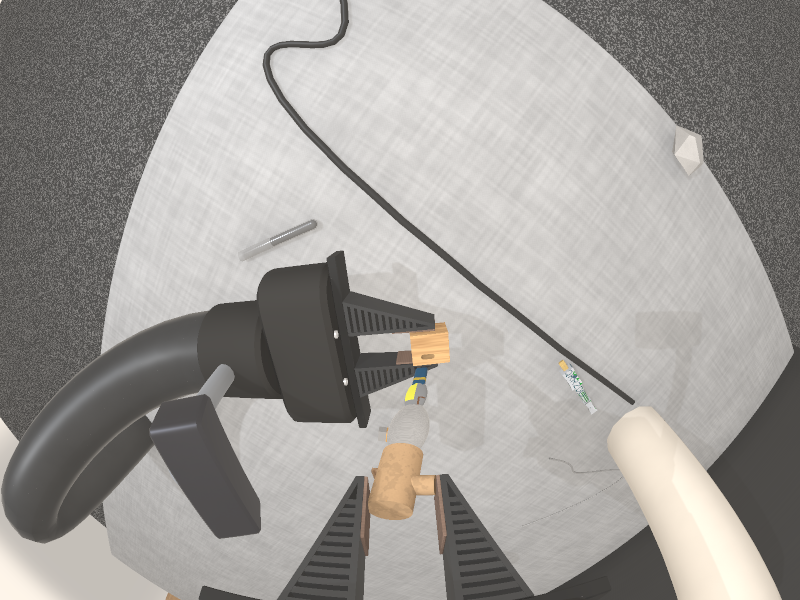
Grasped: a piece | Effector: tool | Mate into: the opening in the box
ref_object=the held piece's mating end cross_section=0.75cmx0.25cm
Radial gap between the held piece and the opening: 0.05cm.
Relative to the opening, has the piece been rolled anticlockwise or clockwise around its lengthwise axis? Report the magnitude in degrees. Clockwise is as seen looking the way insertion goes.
Anticlockwise, 5 deg
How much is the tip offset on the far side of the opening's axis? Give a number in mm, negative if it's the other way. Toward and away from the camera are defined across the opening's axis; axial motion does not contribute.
2
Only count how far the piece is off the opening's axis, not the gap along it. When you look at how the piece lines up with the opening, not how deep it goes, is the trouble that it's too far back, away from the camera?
Yes
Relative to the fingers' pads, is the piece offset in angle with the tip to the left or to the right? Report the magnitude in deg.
Right, 11 deg
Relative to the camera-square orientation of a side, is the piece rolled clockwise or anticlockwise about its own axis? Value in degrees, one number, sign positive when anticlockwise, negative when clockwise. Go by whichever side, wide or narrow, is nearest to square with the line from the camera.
20
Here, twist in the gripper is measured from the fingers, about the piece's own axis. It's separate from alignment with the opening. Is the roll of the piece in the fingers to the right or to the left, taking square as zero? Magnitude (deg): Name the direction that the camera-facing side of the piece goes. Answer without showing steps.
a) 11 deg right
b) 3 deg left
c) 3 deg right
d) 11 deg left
d
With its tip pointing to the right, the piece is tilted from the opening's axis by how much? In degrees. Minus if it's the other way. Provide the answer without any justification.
11
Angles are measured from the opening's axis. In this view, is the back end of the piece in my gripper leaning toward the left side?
Yes
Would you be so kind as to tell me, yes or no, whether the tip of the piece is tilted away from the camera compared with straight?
No
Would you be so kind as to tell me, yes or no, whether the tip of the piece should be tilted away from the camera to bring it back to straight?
Yes
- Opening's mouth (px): (427, 356)
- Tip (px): (421, 369)
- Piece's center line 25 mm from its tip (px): (416, 394)
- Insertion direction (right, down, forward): [0.00, -0.31, 0.95]
